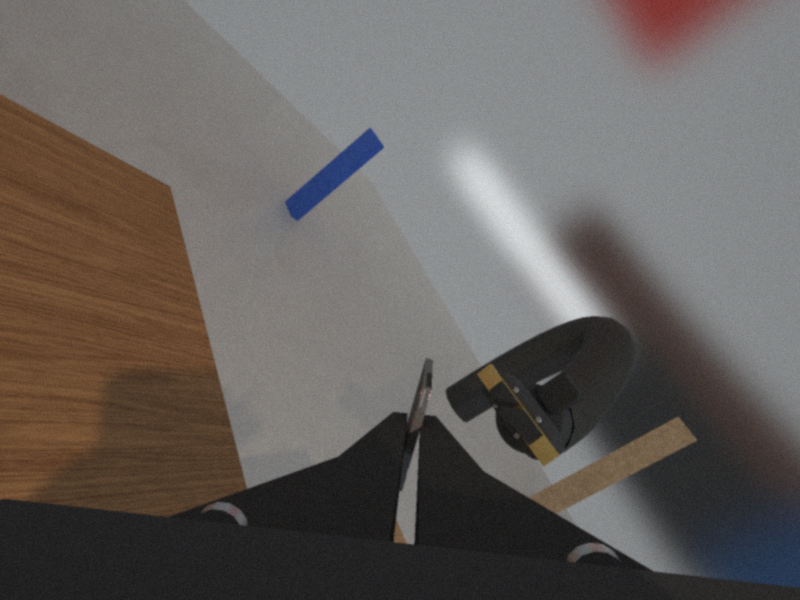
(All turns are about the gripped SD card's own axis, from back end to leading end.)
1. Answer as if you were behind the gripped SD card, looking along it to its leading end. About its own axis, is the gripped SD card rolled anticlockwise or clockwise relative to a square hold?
Clockwise

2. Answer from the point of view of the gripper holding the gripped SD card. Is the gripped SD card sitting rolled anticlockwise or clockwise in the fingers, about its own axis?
Clockwise

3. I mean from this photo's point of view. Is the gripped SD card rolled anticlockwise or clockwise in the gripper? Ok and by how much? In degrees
11 degrees clockwise

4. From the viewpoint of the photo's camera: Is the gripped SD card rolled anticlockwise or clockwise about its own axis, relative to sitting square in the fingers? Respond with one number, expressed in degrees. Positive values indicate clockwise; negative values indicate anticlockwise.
11
